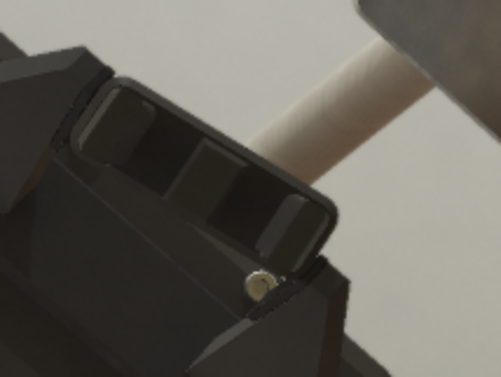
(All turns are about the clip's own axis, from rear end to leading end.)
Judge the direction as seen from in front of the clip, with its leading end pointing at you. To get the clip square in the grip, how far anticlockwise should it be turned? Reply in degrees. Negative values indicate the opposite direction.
-10.1
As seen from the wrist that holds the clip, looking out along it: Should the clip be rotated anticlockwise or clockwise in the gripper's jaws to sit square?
Anticlockwise
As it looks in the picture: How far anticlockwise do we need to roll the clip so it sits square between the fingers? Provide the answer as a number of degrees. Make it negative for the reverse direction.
-10.1
